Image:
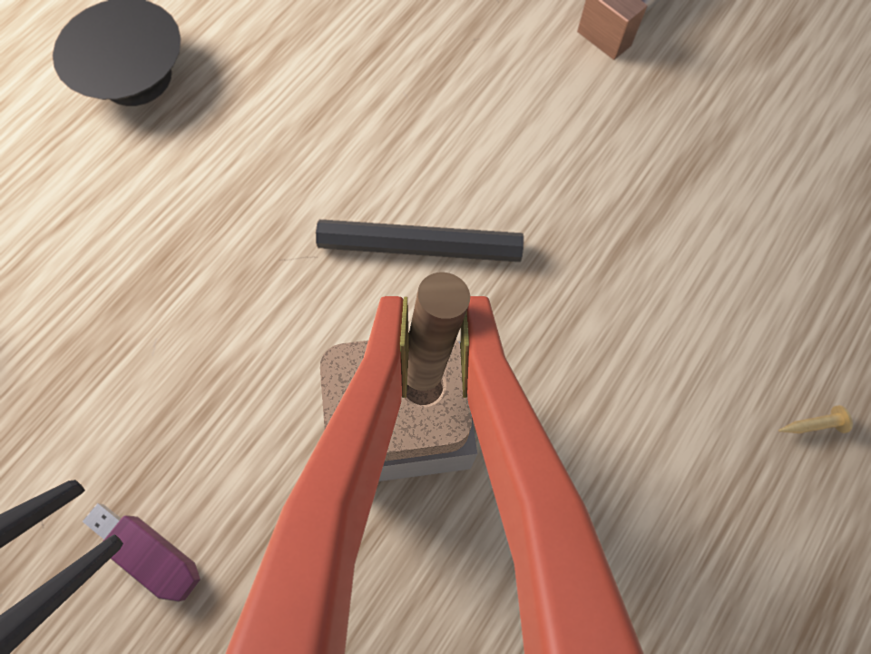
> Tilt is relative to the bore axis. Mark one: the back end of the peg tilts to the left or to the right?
right
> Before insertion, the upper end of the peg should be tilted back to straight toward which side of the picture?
Left
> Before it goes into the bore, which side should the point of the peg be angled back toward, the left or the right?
It should be angled back toward the right.
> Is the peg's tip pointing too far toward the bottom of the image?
Yes
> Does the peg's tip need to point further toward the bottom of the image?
No
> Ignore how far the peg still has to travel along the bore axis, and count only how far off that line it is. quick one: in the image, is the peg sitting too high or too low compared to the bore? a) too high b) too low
a
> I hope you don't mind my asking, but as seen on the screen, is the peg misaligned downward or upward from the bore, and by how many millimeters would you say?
Upward, 1 mm
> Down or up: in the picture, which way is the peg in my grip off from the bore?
up
